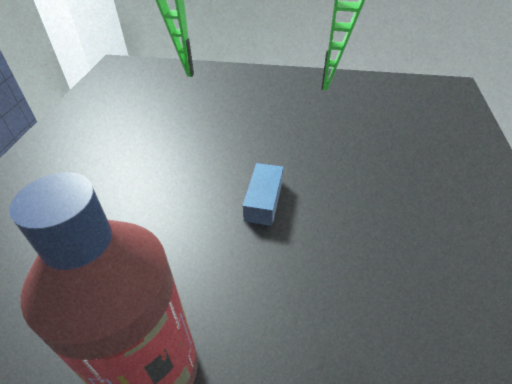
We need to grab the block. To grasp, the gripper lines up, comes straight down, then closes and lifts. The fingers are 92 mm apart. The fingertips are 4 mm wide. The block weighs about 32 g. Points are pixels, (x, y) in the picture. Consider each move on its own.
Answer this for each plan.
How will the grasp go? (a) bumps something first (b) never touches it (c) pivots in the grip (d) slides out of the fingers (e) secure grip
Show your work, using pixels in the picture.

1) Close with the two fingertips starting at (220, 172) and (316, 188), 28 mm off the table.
Way in: clear.
Between the pads: nothing. They close 6 mm short of it.
Answer: b

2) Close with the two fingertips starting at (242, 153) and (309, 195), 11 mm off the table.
Way in: clear.
The fingers overlap it by 10 mm from their tips.
They meet a corner or a slope.
That's too steep for friction to hold.
Answer: d
